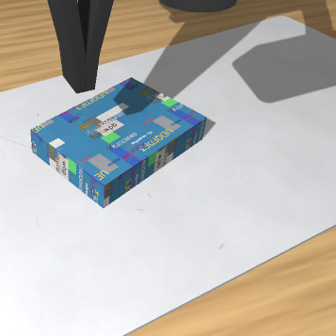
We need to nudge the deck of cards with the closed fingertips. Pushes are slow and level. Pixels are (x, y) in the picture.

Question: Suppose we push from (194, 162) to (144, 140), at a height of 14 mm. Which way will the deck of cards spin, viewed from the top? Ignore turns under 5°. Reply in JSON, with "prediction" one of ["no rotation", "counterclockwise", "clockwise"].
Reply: {"prediction": "no rotation"}
